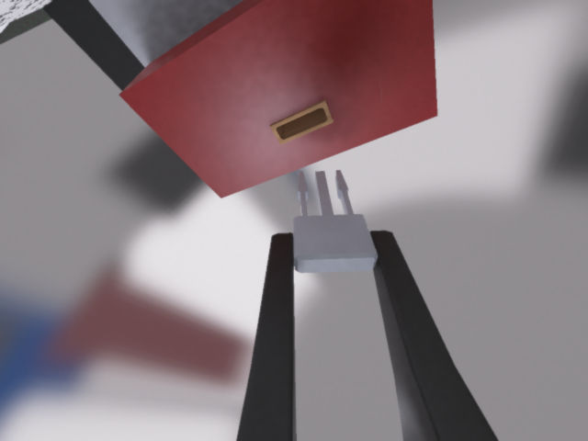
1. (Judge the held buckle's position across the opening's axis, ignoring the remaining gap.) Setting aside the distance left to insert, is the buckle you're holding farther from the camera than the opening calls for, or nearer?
Farther
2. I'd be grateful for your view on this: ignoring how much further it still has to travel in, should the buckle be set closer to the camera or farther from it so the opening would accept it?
closer
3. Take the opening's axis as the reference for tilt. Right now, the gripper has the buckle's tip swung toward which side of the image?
Left
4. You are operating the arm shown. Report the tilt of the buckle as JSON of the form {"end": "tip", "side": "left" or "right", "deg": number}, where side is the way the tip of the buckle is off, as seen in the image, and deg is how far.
{"end": "tip", "side": "left", "deg": 2}
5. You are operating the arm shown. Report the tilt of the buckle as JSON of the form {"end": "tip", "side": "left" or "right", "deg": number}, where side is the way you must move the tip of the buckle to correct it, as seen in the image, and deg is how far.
{"end": "tip", "side": "right", "deg": 2}
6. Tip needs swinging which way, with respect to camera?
Toward the camera.
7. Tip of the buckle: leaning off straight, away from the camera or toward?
Away
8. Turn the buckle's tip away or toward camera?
toward
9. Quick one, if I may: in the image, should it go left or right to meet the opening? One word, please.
left
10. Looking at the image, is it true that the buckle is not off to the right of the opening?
No
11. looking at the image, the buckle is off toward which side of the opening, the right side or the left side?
the right side
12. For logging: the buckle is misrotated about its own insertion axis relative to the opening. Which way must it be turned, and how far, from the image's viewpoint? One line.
counterclockwise 24 degrees
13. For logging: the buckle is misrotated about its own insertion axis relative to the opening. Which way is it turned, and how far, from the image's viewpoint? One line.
clockwise 24 degrees
